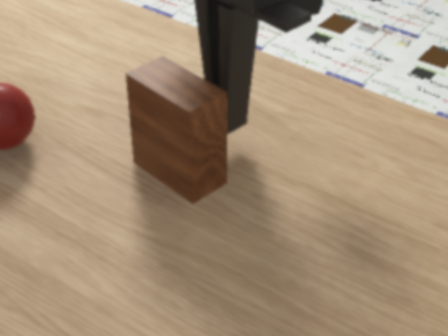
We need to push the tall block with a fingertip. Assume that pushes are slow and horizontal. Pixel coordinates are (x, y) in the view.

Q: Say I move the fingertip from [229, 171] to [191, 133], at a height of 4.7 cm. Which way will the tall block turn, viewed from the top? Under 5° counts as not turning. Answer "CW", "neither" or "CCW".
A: neither
